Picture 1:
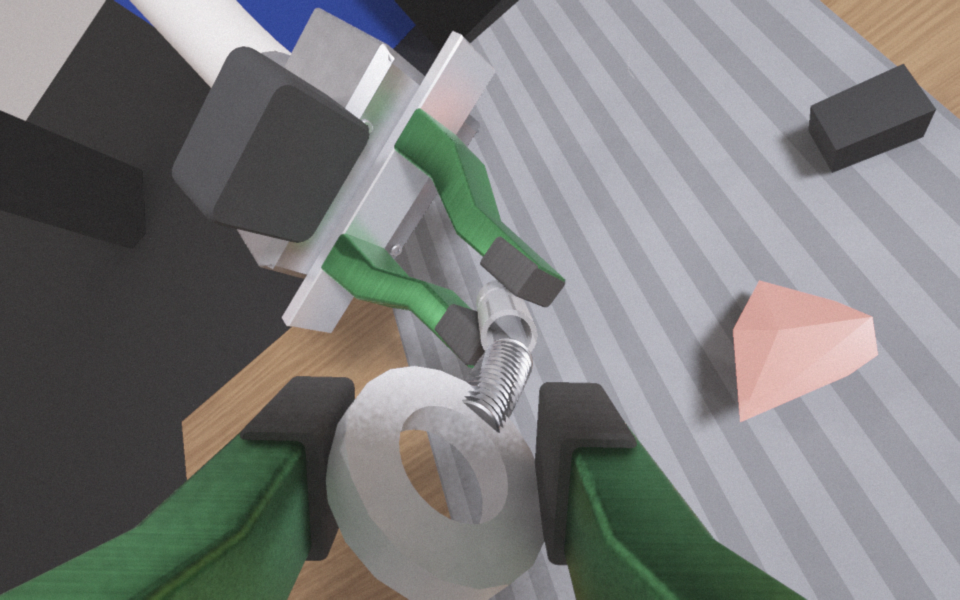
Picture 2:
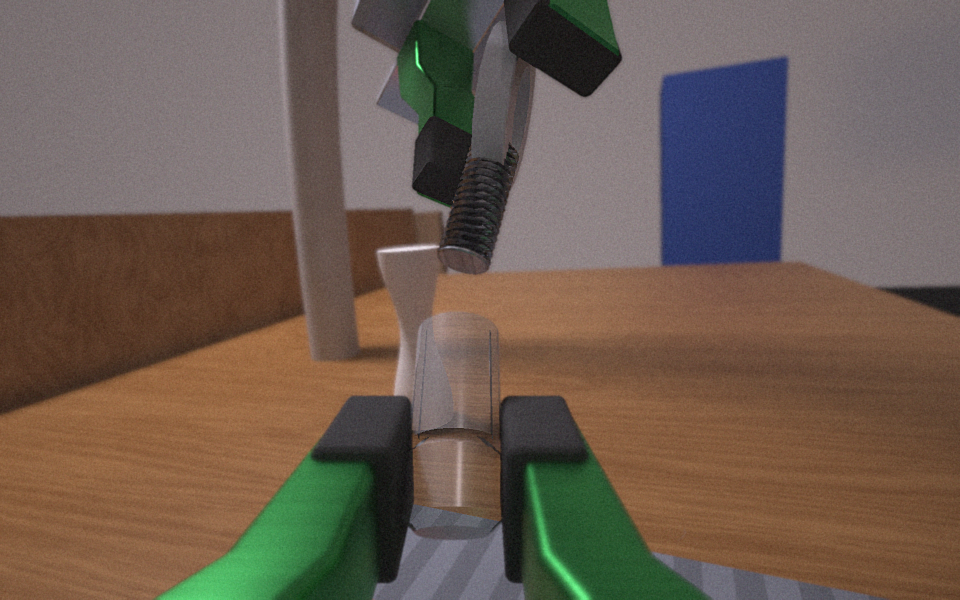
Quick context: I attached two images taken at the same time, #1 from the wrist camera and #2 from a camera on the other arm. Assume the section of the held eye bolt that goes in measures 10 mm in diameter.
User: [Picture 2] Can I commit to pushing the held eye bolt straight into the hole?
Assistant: Not yet. Tilt the held eye bolt's rear end 13.3° left and 16.3° away from the camera, pivoting on its tip. Shift the held eye bolt 1.3 mm away from the camera. Then slide it straight in.
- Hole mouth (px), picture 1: (509, 336)
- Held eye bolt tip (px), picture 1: (509, 359)
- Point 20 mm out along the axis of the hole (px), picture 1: (520, 374)
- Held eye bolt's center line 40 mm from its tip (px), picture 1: (426, 501)
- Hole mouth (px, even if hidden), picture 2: (458, 334)
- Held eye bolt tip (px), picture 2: (462, 262)
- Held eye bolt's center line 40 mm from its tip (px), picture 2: (512, 90)
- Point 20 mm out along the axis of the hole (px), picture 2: (461, 242)
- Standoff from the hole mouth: 13.9 mm
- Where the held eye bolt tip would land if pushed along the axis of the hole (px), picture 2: (460, 329)
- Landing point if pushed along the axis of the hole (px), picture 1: (503, 334)
